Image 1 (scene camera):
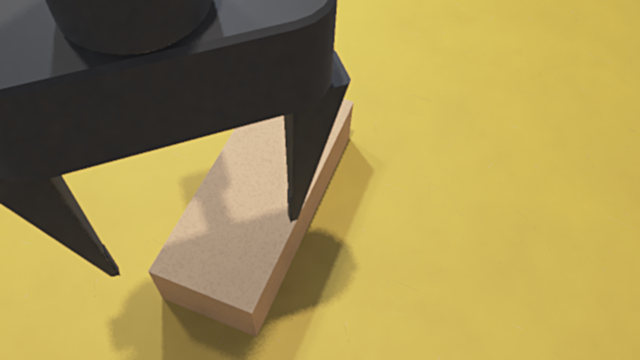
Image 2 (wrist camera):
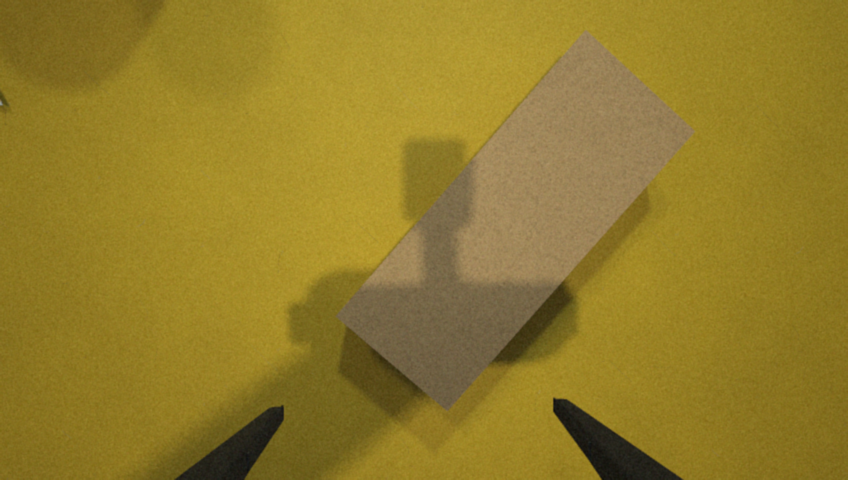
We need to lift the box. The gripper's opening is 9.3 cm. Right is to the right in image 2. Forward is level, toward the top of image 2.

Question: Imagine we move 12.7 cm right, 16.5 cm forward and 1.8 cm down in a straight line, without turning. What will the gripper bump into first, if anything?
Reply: Nothing
